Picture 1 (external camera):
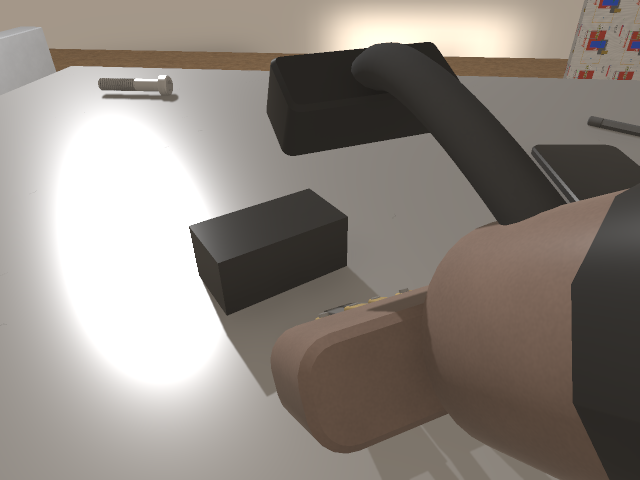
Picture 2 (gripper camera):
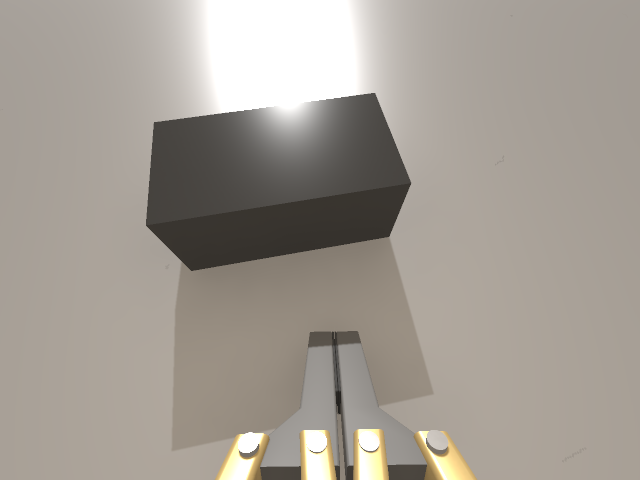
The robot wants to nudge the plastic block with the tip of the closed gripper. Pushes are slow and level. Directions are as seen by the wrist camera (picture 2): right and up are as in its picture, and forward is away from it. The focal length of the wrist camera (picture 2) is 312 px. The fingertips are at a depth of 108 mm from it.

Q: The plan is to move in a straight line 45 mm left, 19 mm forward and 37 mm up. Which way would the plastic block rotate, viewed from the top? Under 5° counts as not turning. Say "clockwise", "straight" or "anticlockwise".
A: clockwise
